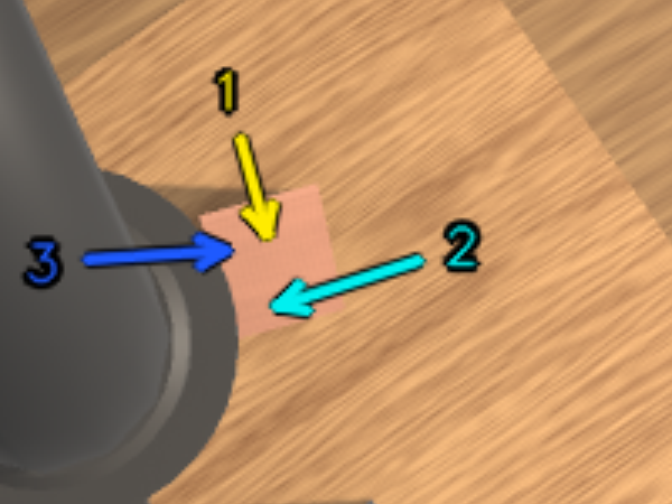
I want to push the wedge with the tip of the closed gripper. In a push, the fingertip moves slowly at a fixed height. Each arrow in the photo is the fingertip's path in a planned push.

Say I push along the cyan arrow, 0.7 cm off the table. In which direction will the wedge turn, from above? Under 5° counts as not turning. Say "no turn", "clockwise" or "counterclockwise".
clockwise
